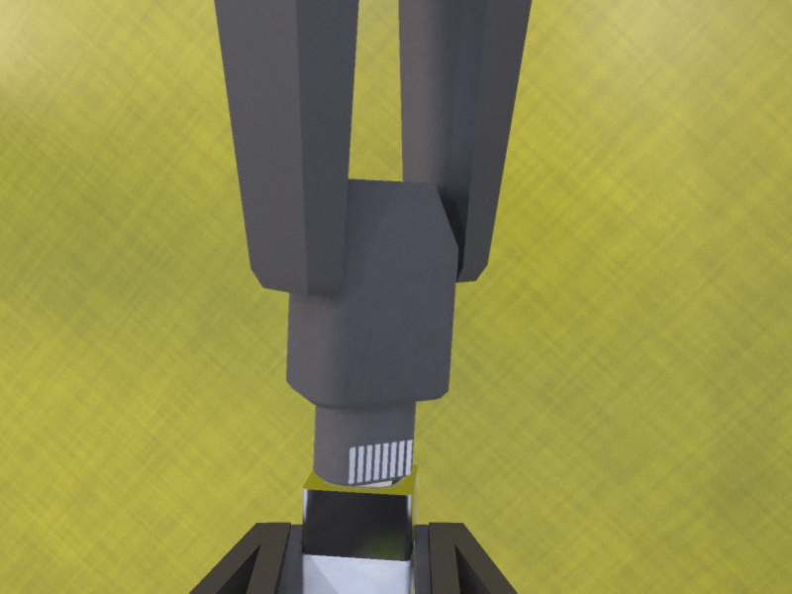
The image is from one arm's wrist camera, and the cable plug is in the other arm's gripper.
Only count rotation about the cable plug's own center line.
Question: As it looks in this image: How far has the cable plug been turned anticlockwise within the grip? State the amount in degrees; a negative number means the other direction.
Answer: -15

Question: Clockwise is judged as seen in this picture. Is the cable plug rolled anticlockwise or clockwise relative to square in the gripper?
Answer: clockwise

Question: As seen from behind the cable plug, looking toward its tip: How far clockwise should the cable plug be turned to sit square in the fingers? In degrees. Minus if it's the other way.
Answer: -15
